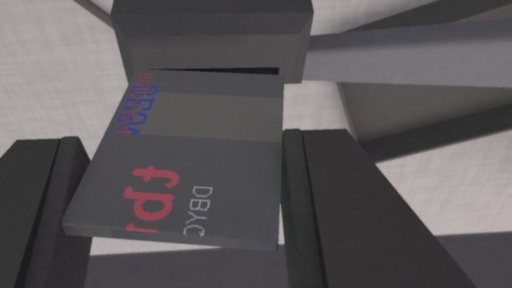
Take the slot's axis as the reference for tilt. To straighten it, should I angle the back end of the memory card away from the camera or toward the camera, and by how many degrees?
Away from the camera, 12 degrees
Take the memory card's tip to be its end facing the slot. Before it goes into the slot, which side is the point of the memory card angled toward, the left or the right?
It's angled toward the right.
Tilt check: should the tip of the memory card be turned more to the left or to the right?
left
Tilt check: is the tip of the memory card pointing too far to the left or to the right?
right
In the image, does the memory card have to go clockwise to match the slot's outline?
Yes.
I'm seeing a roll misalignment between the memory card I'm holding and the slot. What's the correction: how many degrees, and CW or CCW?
2° CW
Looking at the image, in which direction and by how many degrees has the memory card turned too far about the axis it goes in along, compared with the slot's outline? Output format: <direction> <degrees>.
counterclockwise 2
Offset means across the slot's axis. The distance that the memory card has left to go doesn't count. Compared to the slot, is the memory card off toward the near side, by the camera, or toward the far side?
Toward the near side, 6.2 mm.
